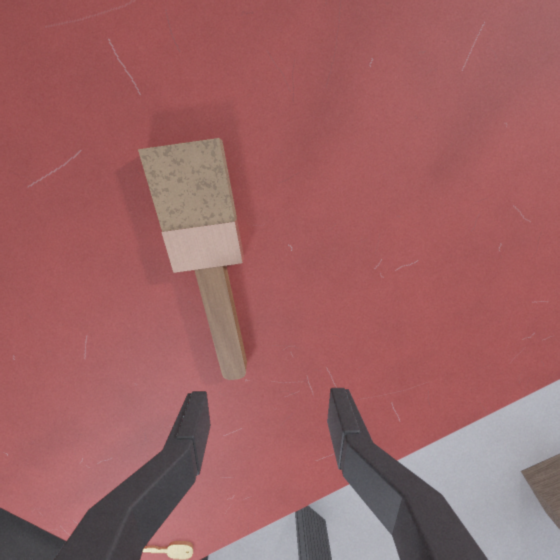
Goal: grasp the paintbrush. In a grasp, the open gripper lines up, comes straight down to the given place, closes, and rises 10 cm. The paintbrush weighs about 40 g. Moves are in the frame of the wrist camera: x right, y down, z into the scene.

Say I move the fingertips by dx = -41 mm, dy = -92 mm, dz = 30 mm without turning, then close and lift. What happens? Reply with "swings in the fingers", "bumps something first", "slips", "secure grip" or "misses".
secure grip

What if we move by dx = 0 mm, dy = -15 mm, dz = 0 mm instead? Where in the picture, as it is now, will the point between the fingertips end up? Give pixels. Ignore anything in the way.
(269, 376)

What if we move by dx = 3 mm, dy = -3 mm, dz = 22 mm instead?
(276, 385)

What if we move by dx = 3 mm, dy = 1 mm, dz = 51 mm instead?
(276, 374)

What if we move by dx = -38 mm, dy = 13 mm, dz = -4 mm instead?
(192, 435)
